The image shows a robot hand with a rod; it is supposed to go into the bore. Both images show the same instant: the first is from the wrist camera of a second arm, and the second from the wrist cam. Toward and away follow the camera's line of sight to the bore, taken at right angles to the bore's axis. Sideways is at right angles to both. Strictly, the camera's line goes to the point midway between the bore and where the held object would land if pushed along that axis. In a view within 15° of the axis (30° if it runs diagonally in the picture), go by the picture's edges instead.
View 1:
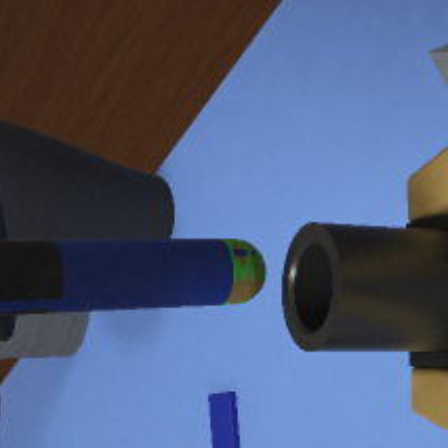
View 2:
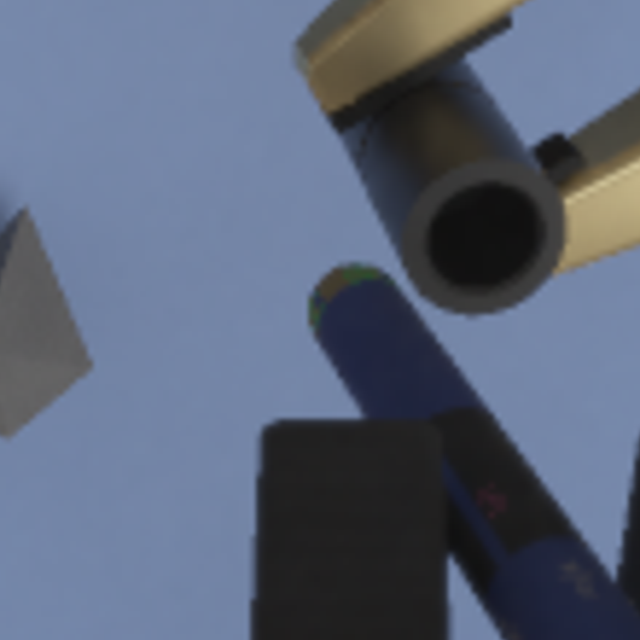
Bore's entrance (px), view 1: (309, 287)
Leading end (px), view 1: (261, 270)
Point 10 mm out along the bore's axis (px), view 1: (203, 284)
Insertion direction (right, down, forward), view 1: [0.93, 0.01, 0.37]
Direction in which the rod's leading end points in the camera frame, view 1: [0.89, -0.05, 0.46]
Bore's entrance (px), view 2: (484, 239)
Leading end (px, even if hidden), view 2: (341, 290)
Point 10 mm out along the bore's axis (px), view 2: (525, 308)
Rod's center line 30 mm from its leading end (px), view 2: (511, 540)
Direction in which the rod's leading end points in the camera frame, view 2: [-0.31, -0.52, 0.80]
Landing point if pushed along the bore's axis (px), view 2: (341, 289)
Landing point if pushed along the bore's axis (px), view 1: (263, 271)

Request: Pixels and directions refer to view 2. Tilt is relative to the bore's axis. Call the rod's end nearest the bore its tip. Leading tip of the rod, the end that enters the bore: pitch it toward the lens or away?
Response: Away

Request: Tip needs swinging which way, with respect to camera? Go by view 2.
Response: Away from the camera.
